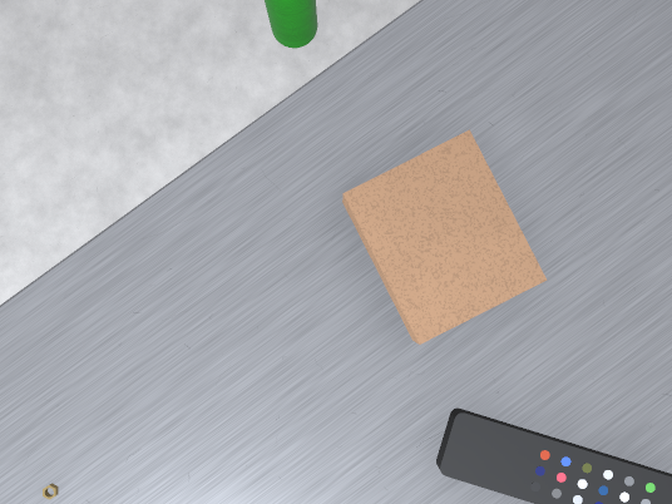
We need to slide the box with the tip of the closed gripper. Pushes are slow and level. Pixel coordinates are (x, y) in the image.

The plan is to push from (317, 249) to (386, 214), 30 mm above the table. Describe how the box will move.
It slides, and turns clockwise by about 15° (seen from above).
